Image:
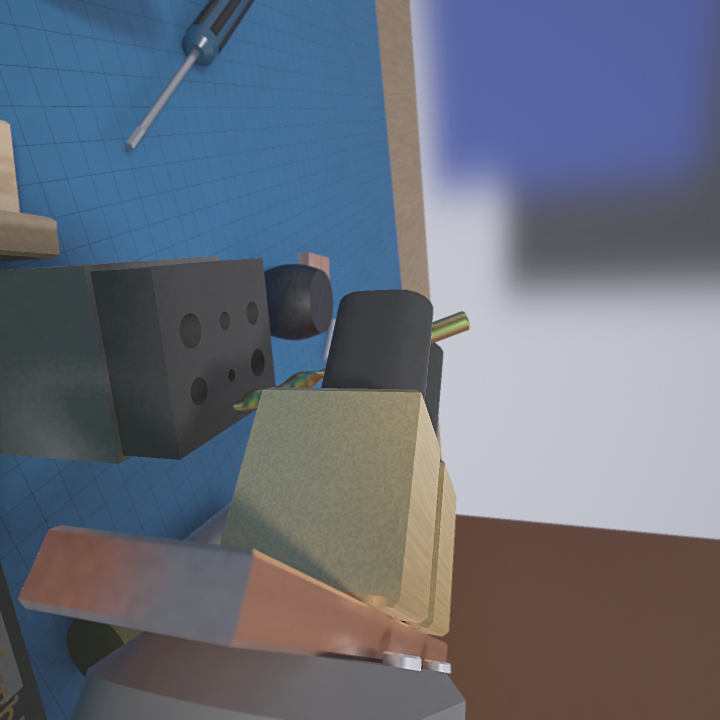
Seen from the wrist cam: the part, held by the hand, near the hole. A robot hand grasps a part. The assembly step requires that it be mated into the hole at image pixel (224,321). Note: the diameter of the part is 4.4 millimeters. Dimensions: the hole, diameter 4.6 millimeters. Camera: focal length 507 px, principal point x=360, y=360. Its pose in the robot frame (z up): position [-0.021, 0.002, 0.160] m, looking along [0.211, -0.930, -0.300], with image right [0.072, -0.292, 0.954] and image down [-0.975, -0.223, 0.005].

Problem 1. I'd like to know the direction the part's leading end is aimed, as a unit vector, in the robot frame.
[-0.38, 0.08, -0.92]
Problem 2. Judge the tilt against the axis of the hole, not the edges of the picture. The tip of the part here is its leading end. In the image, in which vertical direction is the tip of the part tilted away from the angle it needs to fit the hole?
Down
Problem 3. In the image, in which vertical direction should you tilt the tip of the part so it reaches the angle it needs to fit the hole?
Up
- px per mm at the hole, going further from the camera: 2.3
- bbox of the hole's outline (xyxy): [219, 311, 229, 330]
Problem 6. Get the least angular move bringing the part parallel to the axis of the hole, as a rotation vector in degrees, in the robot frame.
[-5, -22, 0]
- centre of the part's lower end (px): x=236, y=405
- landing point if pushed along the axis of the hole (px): x=205, y=404
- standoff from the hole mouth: 8.2 mm
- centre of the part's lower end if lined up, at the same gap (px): x=254, y=320
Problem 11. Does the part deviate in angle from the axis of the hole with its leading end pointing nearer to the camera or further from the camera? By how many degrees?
nearer, 10 degrees
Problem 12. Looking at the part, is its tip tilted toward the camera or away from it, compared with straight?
toward
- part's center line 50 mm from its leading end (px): x=446, y=327
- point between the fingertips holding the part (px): x=393, y=331
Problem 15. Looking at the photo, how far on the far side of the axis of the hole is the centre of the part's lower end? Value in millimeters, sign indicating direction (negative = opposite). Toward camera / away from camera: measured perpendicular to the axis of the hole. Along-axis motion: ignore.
-7.8
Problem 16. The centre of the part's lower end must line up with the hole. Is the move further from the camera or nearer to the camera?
further
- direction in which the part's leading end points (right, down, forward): [-0.93, 0.35, 0.12]
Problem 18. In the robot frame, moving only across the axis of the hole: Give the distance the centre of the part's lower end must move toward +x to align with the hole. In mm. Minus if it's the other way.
21.2
